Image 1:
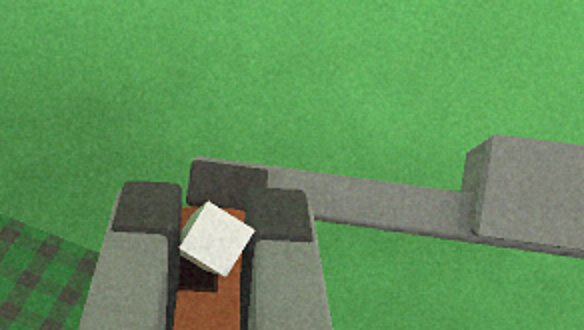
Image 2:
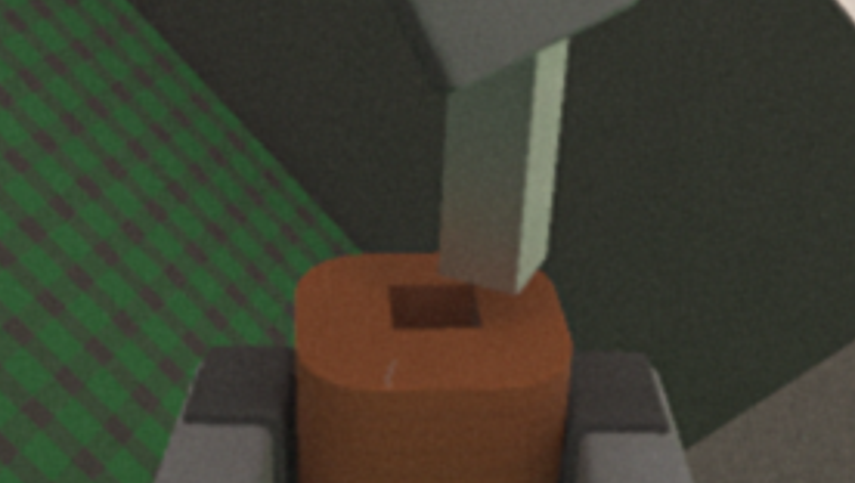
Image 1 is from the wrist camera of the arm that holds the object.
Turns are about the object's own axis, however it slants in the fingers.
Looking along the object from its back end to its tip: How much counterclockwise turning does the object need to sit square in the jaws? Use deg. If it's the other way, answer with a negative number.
29
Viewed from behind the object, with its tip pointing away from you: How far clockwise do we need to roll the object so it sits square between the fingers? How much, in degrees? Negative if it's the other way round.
-29
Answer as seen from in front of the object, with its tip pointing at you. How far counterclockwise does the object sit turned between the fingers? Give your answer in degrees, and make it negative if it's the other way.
29
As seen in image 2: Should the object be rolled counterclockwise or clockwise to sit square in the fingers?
Counterclockwise
